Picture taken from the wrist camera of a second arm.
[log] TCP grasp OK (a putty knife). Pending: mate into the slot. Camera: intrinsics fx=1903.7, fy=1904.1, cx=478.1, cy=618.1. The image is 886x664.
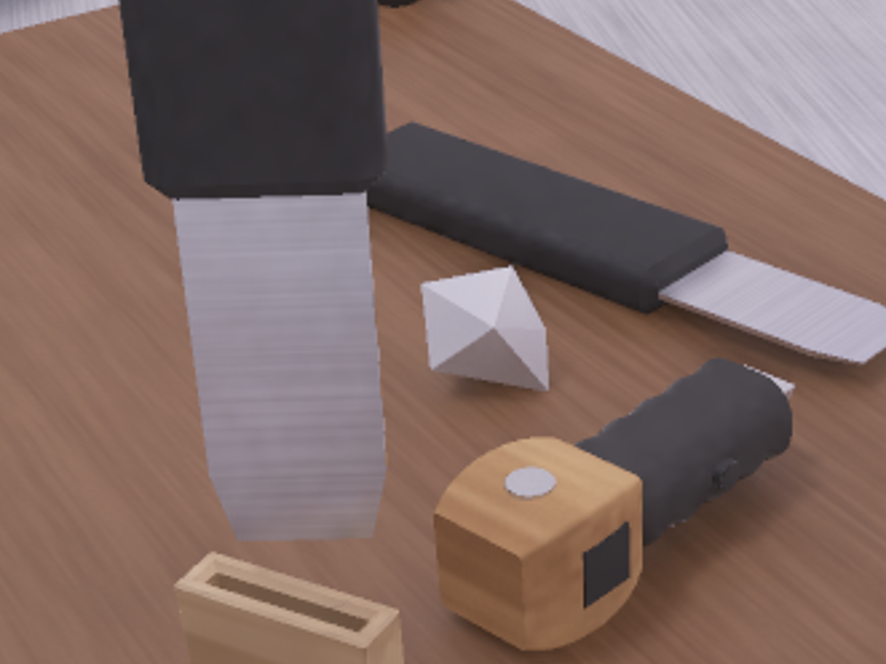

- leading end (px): [305, 538]
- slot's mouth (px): [284, 595]
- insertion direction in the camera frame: [0.06, 0.79, 0.61]
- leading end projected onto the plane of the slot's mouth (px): [309, 566]
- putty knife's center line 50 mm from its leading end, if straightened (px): [242, 79]
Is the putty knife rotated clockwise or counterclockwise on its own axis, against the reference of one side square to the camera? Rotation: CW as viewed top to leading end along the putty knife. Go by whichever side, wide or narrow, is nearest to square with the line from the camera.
clockwise
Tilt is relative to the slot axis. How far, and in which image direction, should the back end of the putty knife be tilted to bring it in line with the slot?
2° to the left
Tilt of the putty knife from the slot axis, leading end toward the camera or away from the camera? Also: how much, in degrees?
toward, 5 deg
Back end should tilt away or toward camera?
toward
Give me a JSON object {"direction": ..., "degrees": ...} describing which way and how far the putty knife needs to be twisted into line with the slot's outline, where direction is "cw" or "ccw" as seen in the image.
{"direction": "cw", "degrees": 29}
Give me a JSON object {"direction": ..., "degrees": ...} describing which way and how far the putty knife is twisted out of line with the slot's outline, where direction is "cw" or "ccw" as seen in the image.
{"direction": "ccw", "degrees": 29}
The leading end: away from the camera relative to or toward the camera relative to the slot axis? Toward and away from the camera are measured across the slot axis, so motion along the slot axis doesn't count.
away
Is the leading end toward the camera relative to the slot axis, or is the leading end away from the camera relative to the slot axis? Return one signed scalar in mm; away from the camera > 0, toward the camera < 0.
4.4
